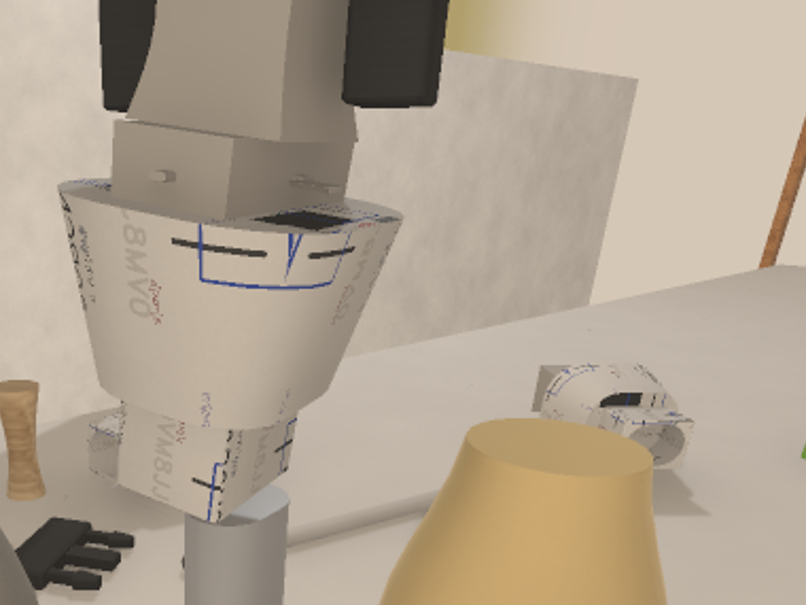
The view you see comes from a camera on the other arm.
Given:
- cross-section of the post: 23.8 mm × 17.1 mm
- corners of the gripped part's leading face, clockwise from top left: x=113, y=483, x=197, y=435, x=290, y=468, x=215, y=525
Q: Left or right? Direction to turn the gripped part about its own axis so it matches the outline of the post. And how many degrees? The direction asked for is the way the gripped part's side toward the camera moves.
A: left, 8.8 degrees
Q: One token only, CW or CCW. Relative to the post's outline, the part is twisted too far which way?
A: CCW
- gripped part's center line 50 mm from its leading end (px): x=240, y=186
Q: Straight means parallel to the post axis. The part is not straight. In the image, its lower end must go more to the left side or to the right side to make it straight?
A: right
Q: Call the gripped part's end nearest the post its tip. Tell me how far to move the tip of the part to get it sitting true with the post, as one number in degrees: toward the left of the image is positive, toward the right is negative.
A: -5.9°
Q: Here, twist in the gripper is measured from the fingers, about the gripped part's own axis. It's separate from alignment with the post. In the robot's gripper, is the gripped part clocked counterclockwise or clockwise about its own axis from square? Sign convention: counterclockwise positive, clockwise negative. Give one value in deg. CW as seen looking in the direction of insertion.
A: -7.4
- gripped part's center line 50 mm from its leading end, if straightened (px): x=207, y=182
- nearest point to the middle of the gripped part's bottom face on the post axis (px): x=238, y=458
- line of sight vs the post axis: 65.5 degrees
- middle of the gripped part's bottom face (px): x=205, y=475
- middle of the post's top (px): x=237, y=501
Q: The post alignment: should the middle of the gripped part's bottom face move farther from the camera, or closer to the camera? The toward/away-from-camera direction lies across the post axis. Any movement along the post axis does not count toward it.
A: farther
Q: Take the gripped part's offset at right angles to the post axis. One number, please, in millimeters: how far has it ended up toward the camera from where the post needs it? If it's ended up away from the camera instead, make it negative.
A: +9.2 mm
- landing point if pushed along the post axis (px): x=205, y=521
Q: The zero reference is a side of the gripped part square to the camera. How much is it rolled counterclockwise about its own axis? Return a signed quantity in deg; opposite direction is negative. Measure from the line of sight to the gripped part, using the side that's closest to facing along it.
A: -28.8
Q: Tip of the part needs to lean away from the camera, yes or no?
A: No
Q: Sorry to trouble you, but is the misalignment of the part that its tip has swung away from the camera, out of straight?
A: Yes
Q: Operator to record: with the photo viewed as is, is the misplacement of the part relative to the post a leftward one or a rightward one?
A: Leftward
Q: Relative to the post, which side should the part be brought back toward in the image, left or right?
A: Right
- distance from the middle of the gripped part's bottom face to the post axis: 11.1 mm
